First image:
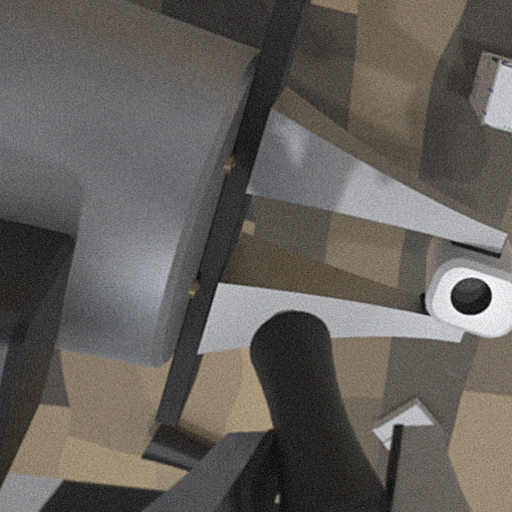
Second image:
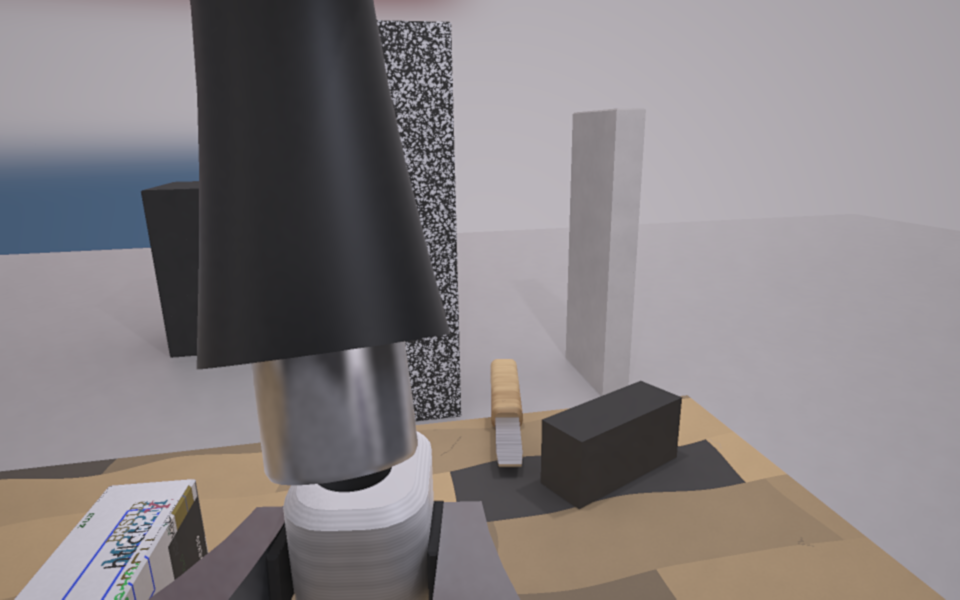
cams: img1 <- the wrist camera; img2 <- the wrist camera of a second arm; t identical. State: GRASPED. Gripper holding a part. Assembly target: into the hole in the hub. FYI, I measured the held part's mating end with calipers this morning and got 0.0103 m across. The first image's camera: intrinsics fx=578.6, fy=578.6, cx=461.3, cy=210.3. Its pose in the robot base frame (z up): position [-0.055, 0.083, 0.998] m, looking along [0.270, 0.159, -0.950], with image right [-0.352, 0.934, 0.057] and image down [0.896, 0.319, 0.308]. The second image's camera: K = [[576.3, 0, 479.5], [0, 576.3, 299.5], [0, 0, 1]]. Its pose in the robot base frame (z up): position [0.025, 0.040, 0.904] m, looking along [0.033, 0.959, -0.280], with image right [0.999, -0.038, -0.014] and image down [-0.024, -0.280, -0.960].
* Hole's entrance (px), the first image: [471, 296]
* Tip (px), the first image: [286, 329]
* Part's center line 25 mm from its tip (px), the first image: [303, 393]
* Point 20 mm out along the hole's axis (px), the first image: [476, 333]
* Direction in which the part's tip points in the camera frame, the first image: [-0.39, -0.29, 0.88]
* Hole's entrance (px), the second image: [353, 469]
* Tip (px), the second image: [344, 462]
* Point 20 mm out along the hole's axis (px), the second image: [342, 346]
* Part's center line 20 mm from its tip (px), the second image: [307, 175]
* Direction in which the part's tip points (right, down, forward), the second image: [0.14, 0.99, -0.03]
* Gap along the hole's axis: 28 mm
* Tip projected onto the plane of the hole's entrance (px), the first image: [312, 277]
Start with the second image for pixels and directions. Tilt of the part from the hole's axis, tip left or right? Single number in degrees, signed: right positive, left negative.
2
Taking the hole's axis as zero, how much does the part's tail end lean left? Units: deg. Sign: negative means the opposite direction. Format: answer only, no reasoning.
2
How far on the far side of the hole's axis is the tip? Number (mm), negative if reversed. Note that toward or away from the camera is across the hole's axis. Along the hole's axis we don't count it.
-43
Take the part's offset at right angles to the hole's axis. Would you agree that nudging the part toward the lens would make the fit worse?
Yes
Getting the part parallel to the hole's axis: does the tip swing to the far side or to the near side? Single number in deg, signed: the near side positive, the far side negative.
-20
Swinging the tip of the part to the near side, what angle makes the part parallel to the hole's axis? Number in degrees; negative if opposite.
-20
